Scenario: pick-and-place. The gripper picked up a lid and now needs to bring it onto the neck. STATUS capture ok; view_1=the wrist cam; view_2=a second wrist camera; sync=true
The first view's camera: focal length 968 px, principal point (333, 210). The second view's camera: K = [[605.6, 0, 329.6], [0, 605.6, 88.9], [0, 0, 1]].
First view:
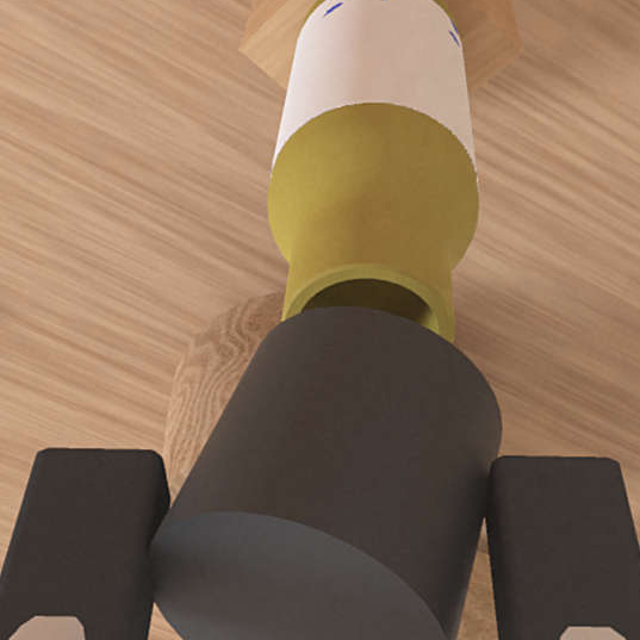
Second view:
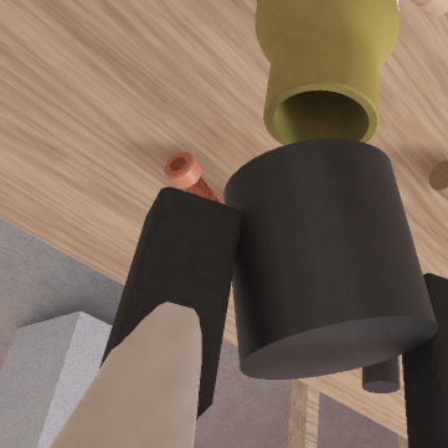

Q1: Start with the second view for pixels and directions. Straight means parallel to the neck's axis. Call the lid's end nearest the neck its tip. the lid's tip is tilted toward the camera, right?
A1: yes

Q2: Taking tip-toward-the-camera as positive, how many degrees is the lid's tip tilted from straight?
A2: 6 degrees

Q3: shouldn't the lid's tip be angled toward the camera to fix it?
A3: no

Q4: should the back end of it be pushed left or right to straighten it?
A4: left

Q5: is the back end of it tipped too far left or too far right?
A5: right

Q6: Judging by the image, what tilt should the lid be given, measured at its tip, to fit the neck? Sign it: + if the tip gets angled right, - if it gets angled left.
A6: 13°

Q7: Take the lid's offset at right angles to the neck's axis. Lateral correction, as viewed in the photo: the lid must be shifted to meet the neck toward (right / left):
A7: Right

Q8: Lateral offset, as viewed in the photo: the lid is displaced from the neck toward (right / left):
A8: Left

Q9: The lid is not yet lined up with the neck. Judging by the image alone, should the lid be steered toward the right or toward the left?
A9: Toward the right
